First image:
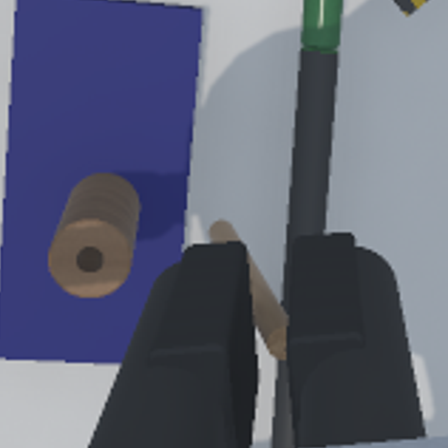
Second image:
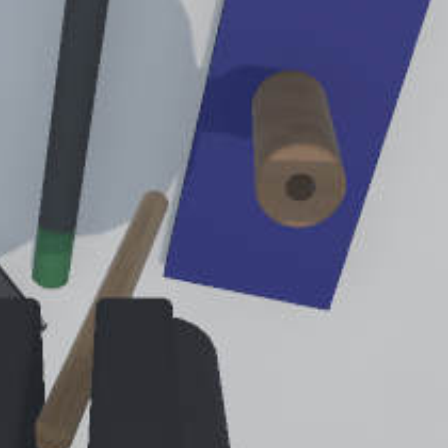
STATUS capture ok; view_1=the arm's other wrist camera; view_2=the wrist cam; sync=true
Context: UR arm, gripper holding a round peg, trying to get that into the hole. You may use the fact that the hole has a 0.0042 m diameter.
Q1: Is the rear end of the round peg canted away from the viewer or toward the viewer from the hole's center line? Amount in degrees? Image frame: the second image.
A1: 0 degrees
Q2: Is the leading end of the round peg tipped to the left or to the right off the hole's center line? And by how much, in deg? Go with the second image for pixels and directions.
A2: 6 degrees right
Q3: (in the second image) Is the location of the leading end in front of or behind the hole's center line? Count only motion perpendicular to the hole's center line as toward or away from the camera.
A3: behind
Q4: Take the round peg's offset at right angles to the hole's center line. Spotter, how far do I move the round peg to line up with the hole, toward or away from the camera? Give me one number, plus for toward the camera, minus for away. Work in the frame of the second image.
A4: +2.0 mm
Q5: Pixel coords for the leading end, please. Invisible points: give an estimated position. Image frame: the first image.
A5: (221, 232)
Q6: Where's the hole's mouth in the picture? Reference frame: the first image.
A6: (90, 259)
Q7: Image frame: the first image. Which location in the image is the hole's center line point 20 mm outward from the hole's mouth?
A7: (80, 297)
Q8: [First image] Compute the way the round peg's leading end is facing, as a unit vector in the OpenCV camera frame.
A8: [-0.28, -0.17, 0.94]
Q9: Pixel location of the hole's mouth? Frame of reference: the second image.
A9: (300, 187)
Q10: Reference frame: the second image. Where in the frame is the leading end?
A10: (154, 203)
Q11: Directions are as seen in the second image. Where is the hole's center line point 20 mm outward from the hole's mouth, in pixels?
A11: (309, 249)
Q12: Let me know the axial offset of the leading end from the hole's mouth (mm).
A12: 1.7
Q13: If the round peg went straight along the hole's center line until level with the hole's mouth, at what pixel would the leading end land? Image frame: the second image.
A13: (155, 199)
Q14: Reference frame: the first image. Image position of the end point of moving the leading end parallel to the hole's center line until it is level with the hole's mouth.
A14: (221, 229)
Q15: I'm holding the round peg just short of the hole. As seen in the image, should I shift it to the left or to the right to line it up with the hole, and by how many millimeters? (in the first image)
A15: To the left, 20.3 mm
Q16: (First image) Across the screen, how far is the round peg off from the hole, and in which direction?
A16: 20.3 mm to the right
